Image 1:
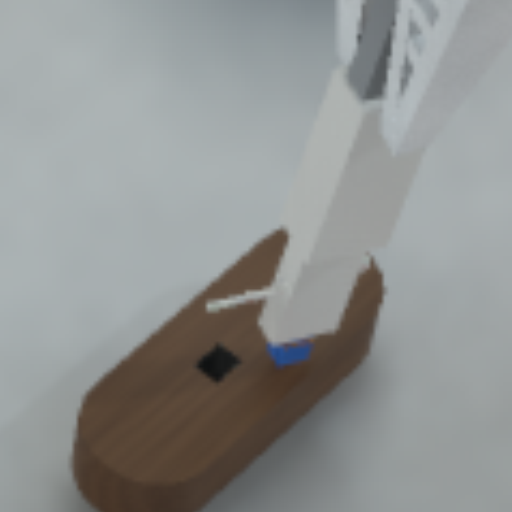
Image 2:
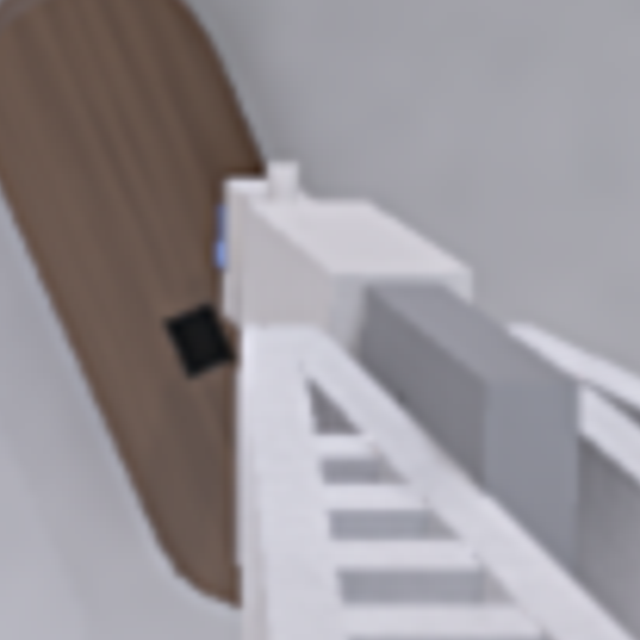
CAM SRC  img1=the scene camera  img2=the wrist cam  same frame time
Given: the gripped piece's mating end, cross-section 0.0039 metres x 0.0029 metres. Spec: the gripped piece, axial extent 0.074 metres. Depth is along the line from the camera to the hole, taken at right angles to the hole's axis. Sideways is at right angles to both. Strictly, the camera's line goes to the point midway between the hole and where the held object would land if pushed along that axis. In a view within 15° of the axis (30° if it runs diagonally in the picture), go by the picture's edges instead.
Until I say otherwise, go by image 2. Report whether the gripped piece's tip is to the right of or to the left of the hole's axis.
Right
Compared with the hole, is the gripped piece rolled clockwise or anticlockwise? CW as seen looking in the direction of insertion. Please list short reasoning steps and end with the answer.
Across its leading end, its midline runs from (239, 262) to (241, 204)
Matched to the hole, that would run from (251, 259) to (229, 207)
So it's rolled about 24° clockwise
So: Clockwise
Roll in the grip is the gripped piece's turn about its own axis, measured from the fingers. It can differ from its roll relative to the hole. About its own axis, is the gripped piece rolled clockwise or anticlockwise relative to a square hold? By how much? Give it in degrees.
1° anticlockwise
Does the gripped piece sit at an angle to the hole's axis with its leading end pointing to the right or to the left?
Left
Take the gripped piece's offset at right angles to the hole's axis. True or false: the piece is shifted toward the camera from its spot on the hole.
True
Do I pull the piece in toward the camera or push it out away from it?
Push it out away from the camera, 5.8 mm.
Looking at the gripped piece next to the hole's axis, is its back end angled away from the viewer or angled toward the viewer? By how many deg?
5° toward
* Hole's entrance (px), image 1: (217, 363)
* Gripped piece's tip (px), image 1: (286, 354)
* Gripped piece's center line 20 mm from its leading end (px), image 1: (327, 247)
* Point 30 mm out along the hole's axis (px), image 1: (250, 204)
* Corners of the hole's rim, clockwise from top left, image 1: (194, 365), (218, 344), (240, 361), (216, 382)
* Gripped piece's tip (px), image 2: (240, 233)
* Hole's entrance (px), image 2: (199, 340)
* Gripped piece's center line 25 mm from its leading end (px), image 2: (309, 296)
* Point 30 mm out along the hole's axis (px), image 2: (267, 488)
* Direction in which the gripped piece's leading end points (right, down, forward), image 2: [0.07, -0.18, 0.98]
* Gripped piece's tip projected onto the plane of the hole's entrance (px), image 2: (238, 229)
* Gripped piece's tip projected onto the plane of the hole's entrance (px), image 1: (285, 359)
